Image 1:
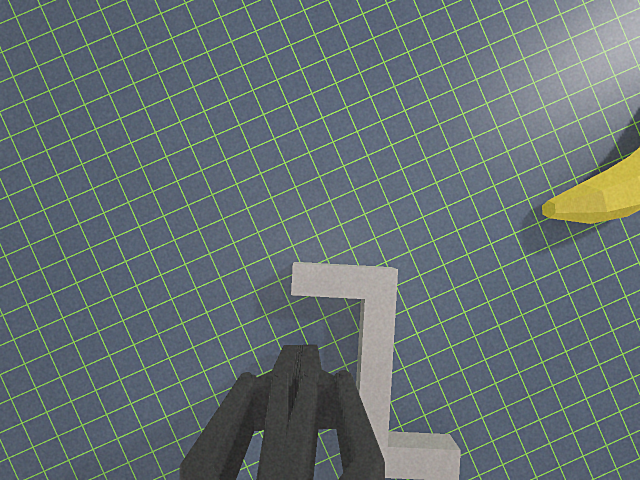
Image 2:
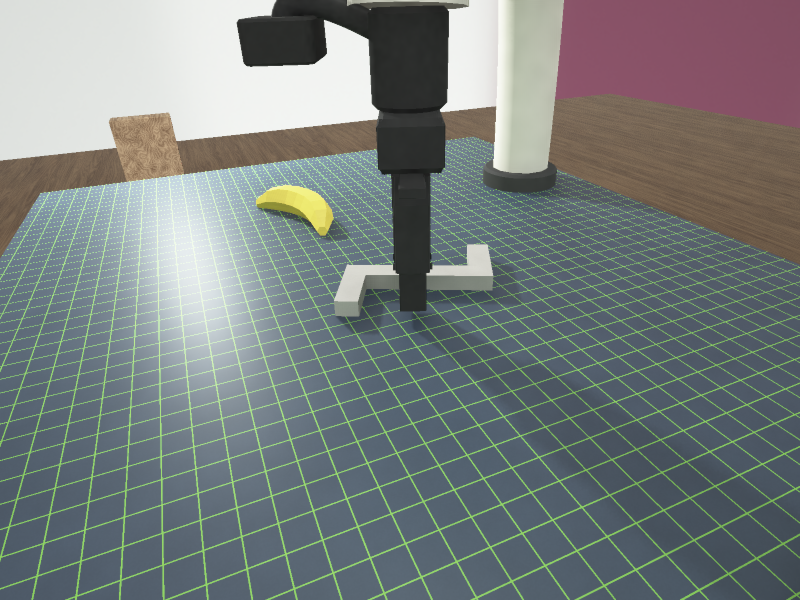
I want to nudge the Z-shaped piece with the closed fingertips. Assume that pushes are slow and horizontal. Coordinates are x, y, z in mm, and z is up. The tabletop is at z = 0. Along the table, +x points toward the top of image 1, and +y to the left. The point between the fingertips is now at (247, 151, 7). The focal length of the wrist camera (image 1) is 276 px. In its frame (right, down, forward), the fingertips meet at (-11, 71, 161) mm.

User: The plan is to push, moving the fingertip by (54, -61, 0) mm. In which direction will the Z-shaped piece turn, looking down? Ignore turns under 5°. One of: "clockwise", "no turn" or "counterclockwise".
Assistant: clockwise

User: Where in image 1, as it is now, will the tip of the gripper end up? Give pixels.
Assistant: (403, 269)

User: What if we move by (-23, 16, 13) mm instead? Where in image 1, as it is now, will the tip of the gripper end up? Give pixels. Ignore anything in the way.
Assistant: (269, 413)
